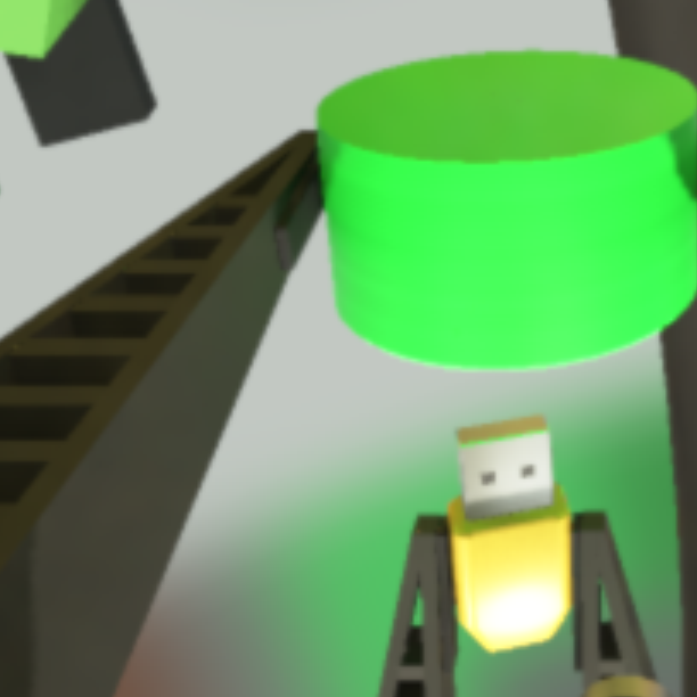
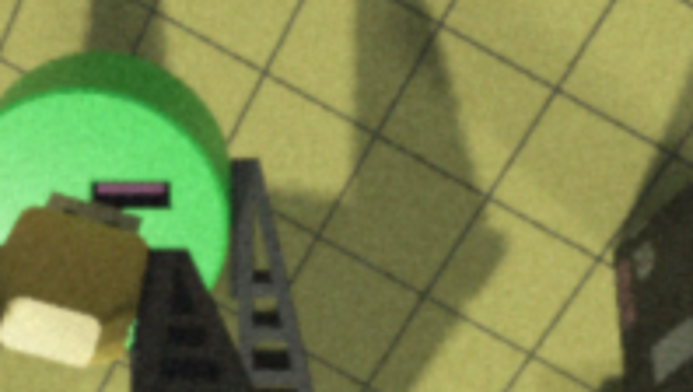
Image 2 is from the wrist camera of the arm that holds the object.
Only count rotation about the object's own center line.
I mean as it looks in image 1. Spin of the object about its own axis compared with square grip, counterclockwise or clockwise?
counterclockwise
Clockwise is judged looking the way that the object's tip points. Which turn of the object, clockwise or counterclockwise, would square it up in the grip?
counterclockwise
